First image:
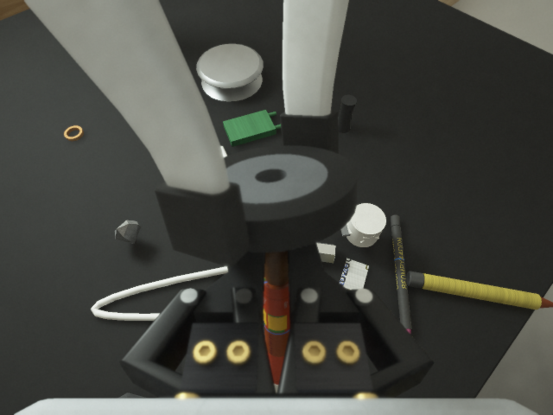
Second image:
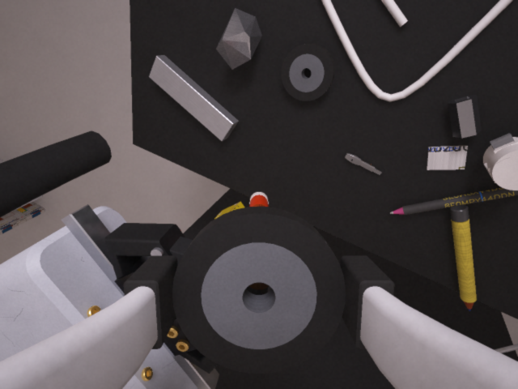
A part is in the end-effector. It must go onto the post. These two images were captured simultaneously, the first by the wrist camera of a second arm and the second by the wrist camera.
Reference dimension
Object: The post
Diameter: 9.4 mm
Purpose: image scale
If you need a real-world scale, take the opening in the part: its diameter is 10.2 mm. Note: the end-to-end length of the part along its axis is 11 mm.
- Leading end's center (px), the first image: [274, 204]
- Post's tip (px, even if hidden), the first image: [275, 211]
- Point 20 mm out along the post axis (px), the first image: [274, 156]
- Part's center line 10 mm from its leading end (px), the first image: [271, 177]
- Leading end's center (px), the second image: [258, 281]
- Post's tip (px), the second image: [259, 278]
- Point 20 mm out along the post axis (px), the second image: [259, 316]
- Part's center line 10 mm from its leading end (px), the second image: [258, 296]
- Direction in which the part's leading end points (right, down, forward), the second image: [0.00, -0.17, 0.98]
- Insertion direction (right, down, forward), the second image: [0.00, -0.26, 0.97]
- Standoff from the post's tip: 3 mm
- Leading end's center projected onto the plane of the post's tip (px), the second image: [258, 277]
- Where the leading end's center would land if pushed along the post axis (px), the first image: [274, 211]
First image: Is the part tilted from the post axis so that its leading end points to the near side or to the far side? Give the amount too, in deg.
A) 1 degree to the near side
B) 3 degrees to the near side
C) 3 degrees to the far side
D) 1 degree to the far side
B
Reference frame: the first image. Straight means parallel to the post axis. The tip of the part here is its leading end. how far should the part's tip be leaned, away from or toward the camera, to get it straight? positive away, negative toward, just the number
+3°
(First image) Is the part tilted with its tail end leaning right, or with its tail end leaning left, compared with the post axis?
Left
